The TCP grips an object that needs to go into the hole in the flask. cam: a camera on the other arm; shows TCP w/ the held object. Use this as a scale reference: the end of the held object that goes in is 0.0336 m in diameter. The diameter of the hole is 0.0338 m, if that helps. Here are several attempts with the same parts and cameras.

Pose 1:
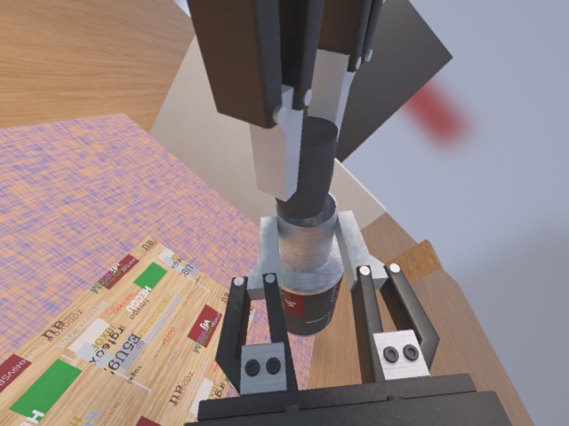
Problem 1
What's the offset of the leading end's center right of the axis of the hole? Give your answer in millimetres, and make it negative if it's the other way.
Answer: -3

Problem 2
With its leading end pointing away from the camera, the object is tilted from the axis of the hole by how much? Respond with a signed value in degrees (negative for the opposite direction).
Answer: -2

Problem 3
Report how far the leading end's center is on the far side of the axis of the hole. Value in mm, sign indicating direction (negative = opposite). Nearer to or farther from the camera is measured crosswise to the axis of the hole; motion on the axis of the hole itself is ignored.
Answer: -2

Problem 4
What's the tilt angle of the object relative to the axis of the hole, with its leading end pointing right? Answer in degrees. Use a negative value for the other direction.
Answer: 3

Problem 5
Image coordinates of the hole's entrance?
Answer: x=306, y=204

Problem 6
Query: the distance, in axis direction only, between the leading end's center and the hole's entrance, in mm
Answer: 3

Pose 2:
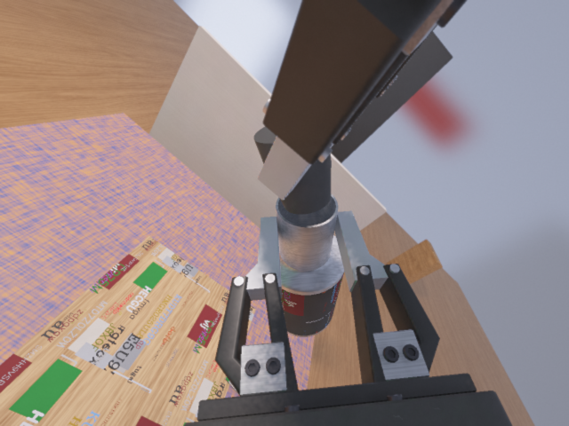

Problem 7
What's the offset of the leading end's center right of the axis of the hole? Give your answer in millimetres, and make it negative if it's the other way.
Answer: 0

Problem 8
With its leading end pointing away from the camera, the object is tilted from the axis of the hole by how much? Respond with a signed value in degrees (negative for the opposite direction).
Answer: -7

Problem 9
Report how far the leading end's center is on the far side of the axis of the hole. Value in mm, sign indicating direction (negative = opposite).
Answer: 0

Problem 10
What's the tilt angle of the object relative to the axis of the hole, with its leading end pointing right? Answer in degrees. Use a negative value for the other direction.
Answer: 13

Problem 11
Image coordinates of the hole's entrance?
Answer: x=306, y=204

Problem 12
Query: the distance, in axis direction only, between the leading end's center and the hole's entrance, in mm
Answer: 4
